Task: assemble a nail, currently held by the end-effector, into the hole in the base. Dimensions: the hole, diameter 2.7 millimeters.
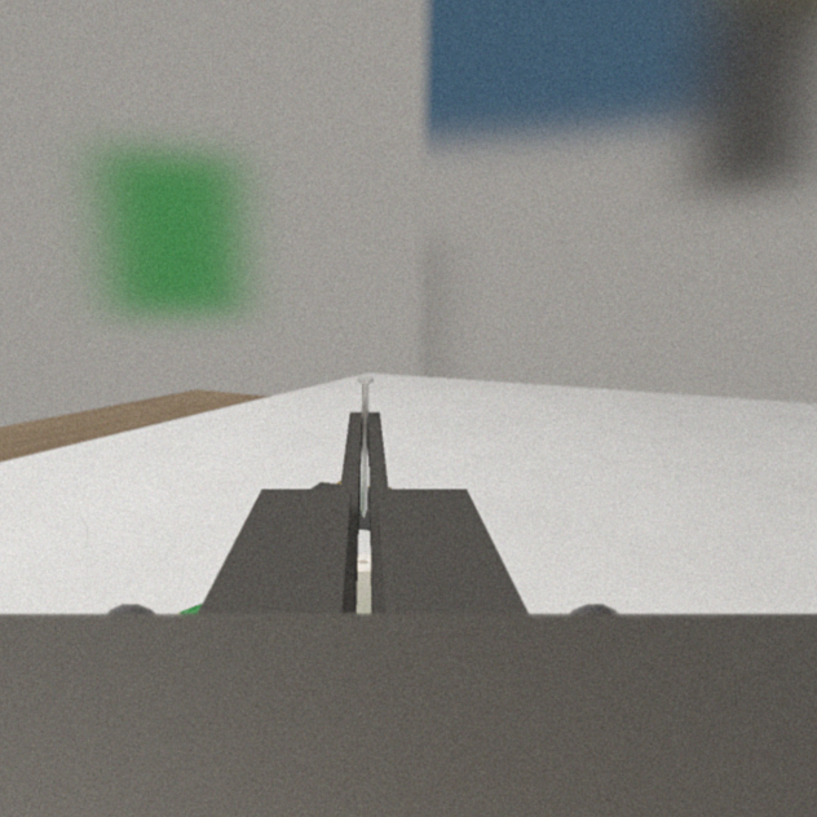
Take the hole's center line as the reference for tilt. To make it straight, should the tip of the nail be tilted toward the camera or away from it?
The tip should be tilted 7° toward the camera.
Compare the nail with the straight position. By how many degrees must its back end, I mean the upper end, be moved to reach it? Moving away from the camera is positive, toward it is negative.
+7°
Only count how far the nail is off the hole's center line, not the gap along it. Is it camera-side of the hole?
No.
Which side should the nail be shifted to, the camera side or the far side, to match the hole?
The camera side, 2.1 mm.
